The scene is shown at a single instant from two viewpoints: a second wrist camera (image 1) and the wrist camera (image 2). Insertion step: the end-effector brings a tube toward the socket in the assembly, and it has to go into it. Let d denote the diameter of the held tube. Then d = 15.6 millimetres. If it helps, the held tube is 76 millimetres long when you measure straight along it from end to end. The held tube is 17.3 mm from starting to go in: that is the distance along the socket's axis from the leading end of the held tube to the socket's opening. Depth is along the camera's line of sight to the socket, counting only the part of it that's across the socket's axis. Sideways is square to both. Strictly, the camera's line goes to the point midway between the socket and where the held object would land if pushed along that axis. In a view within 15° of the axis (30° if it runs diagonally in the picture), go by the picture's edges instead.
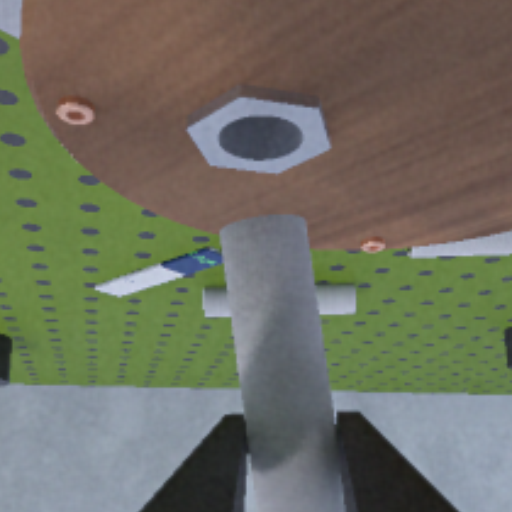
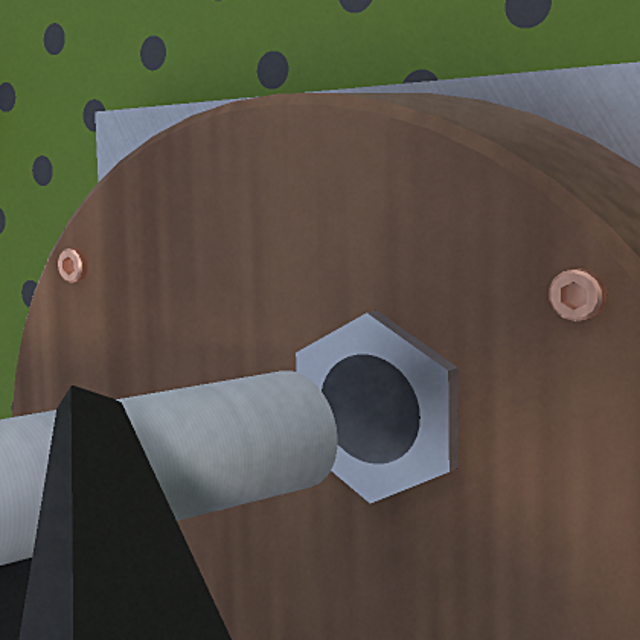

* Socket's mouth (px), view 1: (260, 139)
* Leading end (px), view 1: (262, 227)
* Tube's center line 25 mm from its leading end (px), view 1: (282, 365)
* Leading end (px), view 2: (293, 429)
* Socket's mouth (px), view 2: (368, 409)
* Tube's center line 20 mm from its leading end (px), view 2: (174, 454)
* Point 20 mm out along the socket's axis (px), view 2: (285, 438)
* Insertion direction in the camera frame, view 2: [0.74, -0.11, 0.66]
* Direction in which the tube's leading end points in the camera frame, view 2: [0.86, -0.08, 0.51]
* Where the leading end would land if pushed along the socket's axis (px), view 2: (364, 404)
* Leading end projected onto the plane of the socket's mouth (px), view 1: (260, 141)

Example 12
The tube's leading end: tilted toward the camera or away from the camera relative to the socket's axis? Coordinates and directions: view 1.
Toward

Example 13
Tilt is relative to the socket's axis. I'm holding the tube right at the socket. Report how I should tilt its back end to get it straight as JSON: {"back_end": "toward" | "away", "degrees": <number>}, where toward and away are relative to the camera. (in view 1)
{"back_end": "toward", "degrees": 9}

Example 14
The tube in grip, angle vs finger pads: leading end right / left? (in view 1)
Left

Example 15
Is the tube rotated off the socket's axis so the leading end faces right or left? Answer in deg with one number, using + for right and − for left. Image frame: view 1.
-7

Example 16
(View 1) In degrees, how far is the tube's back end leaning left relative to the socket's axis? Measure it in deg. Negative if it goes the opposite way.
-7

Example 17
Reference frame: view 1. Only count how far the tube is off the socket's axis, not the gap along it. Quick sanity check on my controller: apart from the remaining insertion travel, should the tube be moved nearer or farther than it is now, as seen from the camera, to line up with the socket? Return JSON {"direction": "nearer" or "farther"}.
{"direction": "nearer"}

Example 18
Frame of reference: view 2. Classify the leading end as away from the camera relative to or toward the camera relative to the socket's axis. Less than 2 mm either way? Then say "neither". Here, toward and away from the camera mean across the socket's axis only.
neither
